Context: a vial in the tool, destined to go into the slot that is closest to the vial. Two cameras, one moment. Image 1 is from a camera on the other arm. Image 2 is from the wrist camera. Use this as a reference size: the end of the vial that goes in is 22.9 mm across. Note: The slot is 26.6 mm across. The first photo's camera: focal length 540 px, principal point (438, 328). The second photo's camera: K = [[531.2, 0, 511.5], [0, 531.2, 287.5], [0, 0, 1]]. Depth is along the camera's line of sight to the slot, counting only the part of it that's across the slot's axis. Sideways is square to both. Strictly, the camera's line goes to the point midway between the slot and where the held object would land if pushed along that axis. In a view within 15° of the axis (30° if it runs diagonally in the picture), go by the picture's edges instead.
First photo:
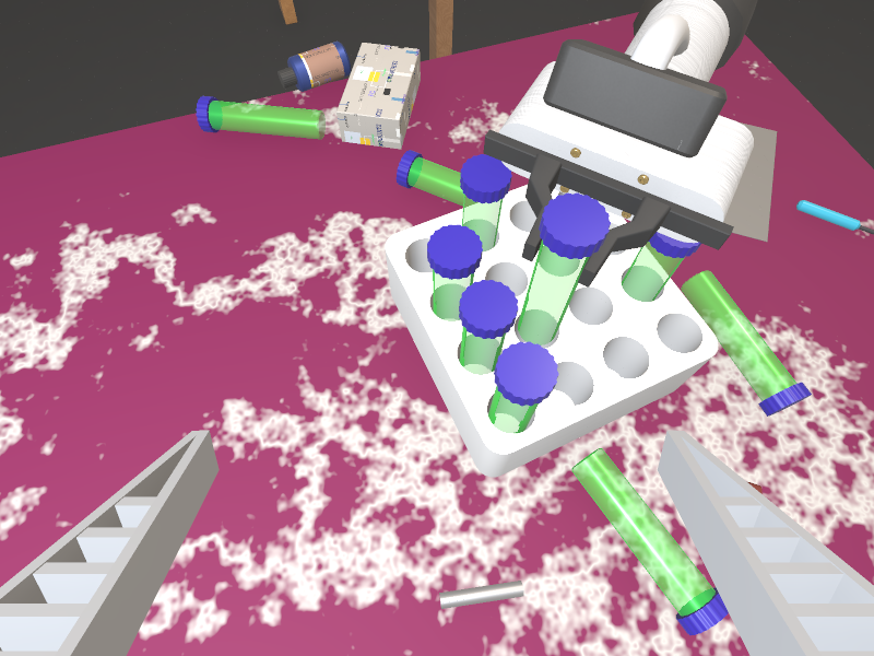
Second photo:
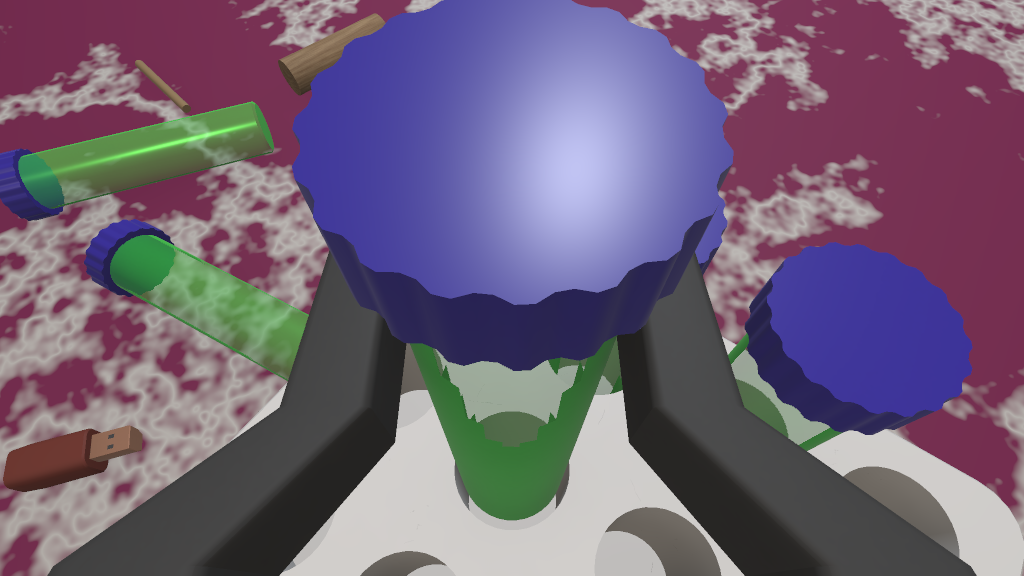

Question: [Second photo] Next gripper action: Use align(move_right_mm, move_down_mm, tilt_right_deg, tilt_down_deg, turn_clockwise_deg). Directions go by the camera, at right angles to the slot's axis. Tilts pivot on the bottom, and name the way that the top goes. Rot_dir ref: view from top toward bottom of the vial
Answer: align(0.0, 0.0, 0, 0, 0)
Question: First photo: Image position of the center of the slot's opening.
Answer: (536, 328)
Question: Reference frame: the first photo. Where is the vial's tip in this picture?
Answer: (536, 328)
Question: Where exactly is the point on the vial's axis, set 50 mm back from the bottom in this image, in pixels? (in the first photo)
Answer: (552, 284)
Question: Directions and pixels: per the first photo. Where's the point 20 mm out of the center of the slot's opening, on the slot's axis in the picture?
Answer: (542, 312)
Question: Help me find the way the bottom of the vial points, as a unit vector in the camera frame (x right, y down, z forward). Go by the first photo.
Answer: [0.00, 0.45, 0.89]
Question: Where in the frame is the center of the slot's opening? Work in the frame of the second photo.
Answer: (512, 467)
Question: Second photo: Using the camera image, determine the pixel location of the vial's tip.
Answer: (512, 467)
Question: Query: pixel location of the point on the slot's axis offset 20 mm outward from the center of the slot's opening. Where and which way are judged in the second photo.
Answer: (511, 445)
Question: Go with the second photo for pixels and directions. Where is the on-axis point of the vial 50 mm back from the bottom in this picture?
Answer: (512, 391)
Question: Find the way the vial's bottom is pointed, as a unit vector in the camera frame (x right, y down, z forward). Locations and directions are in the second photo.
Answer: [0.00, 0.52, 0.86]
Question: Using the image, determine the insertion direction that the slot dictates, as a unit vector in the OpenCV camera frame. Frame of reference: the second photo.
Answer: [0.00, 0.51, 0.86]
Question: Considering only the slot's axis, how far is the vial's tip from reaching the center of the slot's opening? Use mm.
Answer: 0.2 mm
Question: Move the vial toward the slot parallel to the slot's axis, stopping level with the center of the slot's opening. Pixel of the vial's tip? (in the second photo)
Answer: (512, 467)
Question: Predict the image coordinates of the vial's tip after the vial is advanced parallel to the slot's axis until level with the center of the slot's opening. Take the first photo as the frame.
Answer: (536, 328)
